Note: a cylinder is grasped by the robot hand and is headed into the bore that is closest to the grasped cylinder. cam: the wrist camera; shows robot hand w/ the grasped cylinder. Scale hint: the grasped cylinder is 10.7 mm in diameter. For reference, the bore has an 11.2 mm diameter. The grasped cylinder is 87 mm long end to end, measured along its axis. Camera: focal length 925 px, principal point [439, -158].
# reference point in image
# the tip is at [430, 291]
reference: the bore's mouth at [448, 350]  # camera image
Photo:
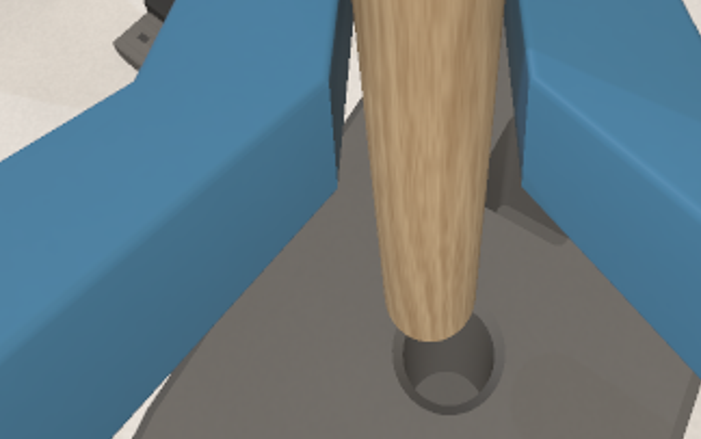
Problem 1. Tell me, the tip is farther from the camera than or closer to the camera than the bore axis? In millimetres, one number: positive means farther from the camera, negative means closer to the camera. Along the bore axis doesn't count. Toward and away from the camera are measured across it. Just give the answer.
3.9
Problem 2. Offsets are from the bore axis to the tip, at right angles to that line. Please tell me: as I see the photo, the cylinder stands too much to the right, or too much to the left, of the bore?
Too much to the left
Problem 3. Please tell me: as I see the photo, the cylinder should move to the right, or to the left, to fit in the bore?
To the right
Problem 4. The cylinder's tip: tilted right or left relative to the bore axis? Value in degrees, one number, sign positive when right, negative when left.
0
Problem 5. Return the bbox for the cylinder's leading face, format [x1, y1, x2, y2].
[384, 245, 475, 341]
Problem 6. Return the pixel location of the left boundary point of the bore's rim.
[402, 349]
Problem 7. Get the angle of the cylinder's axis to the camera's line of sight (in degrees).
18
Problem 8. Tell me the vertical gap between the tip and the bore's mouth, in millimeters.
8.4
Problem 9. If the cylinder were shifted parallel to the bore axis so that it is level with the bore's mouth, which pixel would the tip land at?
[430, 315]
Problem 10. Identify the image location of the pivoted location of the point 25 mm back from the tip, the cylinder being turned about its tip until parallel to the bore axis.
[429, 204]
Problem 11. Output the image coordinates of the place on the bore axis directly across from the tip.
[449, 328]
